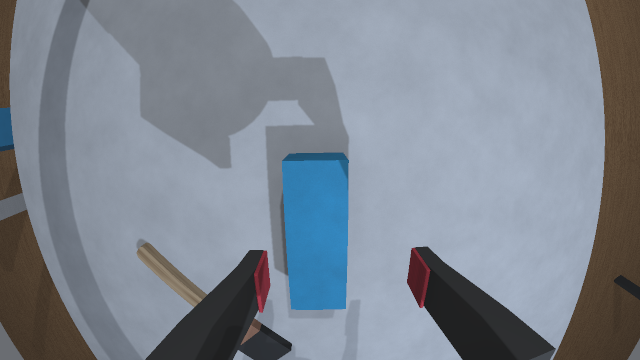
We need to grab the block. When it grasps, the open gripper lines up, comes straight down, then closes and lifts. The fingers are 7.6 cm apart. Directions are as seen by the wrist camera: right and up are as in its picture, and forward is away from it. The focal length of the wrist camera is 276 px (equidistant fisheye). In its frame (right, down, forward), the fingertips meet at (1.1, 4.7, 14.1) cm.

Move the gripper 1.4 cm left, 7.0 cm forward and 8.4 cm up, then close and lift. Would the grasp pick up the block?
No.

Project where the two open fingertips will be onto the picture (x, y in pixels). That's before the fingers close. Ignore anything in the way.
(266, 132) and (364, 131)
